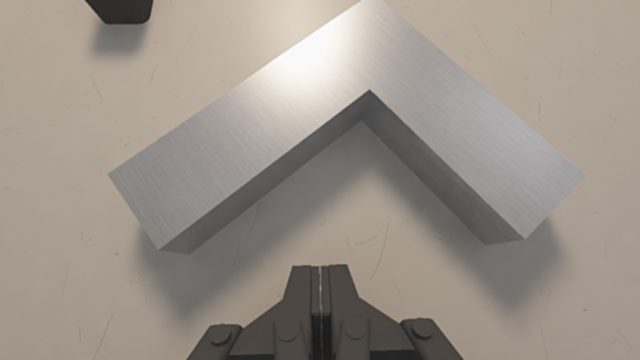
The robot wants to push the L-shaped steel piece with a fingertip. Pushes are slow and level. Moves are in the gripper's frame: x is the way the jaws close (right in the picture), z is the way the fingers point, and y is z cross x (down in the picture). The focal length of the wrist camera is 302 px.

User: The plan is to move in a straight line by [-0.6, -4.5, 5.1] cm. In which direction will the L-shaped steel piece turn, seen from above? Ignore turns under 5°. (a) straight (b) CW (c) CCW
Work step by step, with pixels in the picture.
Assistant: The push goes from [320, 289] to [299, 97].
In the picture, it goes mostly up.
The center of mass is at [347, 128].
The push's line passes left of the center of mass.
Pushing up, left of the center of mass, turns it clockwise.
Answer: b
